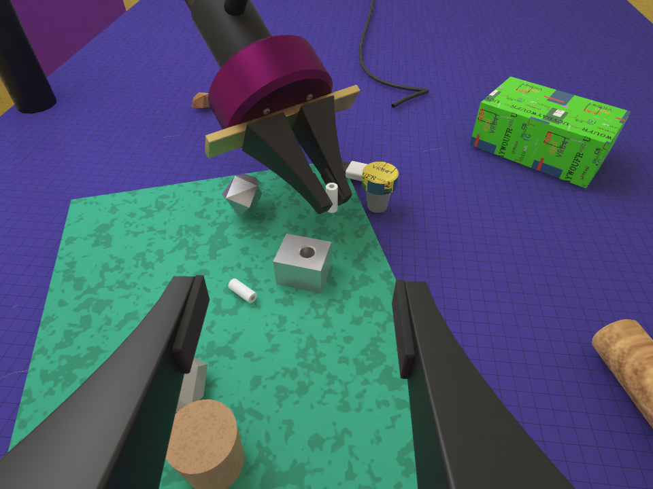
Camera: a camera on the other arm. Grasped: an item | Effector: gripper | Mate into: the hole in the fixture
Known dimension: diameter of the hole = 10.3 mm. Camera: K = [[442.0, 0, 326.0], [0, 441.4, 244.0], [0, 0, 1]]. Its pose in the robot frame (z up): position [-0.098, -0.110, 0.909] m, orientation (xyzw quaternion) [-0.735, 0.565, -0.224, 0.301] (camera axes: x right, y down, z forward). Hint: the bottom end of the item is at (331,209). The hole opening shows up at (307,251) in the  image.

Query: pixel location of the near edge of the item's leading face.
(332,212)

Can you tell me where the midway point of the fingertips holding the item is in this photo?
(335,205)

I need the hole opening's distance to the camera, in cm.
30.1 cm

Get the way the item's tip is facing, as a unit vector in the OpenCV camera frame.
[0.01, 0.70, 0.72]

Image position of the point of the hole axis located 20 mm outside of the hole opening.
(305,230)

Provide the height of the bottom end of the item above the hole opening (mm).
13.4

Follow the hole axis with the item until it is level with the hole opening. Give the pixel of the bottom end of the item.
(331,222)

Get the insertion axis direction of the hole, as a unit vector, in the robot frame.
[0.00, 0.00, -1.00]

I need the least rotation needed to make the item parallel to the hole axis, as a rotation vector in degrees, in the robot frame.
[0, 0, 0]

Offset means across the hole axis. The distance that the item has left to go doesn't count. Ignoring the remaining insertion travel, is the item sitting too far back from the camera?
Yes.

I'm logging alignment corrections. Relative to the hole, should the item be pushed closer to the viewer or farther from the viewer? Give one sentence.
It should be pushed closer to the viewer.

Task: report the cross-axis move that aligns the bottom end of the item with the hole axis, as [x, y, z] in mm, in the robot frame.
[-31.9, 9.0, 0.0]
